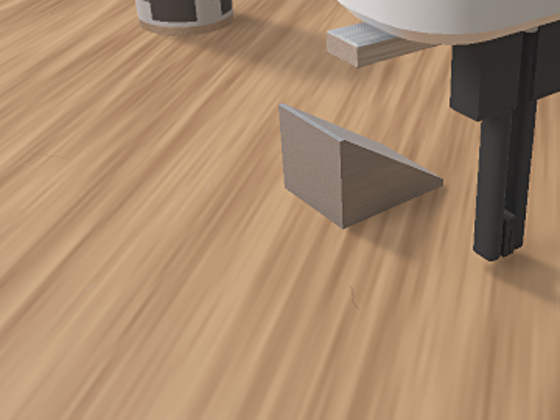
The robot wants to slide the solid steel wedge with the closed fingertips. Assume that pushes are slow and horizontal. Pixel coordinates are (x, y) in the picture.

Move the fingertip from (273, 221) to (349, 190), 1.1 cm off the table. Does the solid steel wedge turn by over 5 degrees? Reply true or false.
true
